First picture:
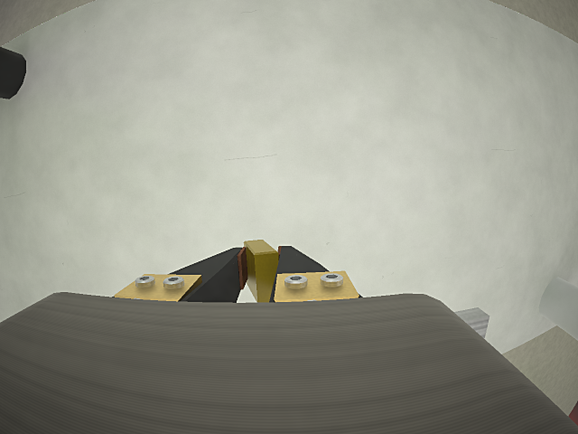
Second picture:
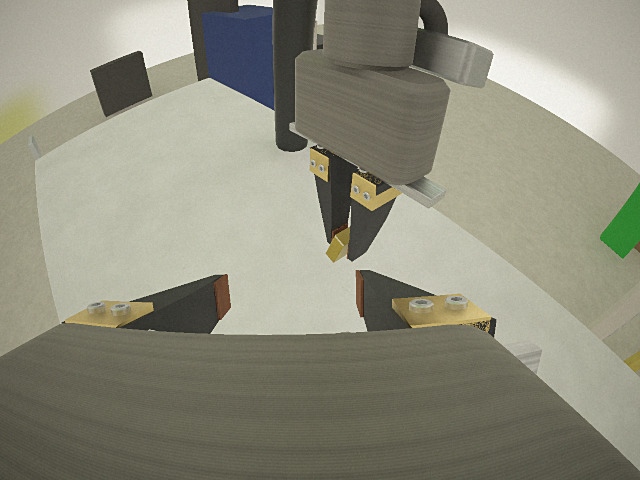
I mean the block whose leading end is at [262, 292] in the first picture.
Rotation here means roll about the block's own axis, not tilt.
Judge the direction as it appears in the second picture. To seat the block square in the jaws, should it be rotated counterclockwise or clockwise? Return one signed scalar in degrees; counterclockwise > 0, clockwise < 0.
19
